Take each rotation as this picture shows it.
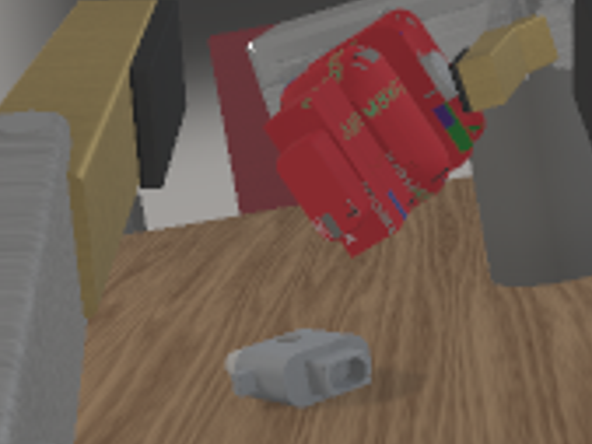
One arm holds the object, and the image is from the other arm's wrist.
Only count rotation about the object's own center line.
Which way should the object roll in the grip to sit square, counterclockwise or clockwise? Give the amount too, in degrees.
16° clockwise
